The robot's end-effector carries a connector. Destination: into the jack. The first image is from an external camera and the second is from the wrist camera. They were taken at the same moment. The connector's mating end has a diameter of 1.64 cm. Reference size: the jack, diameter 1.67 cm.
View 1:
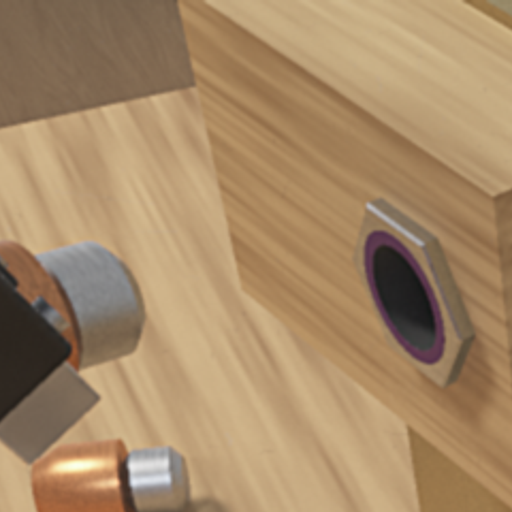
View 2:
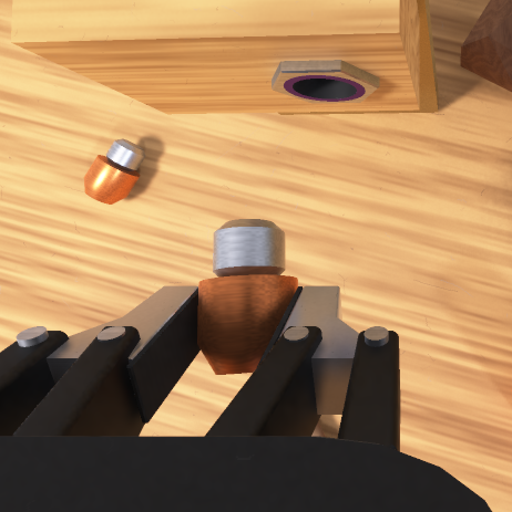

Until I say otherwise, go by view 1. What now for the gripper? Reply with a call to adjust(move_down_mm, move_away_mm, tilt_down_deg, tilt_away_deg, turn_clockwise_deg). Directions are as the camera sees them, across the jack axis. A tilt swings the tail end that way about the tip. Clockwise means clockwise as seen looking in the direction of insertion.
adjust(15.8, -8.6, 5, 10, 0)
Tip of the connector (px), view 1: [122, 294]
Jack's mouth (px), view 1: [404, 298]
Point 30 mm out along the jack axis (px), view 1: [229, 375]
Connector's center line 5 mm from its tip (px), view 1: [91, 303]
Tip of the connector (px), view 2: [250, 224]
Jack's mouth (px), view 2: [325, 89]
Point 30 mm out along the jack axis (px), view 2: [323, 202]
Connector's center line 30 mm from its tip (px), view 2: [249, 349]
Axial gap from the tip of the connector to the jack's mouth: 36.1 mm
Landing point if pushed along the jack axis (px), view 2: [252, 79]
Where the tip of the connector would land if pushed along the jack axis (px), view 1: [336, 206]
